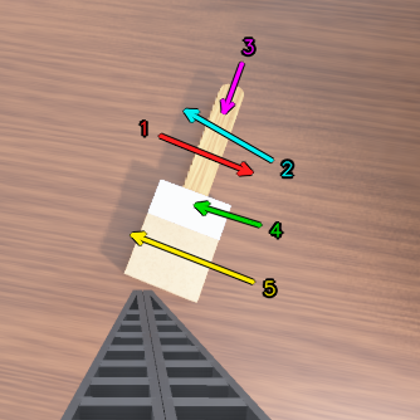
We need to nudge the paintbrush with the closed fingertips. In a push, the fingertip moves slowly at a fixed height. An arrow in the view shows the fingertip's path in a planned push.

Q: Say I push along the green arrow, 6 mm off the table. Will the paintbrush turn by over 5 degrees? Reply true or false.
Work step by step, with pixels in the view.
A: The push goes from (259, 225) to (196, 205).
In the view, it goes mostly left.
The center of mass is at (190, 203).
The push's line passes through the center of mass.
Pushing left, through the center of mass, slides it with almost no turn.
Answer: false
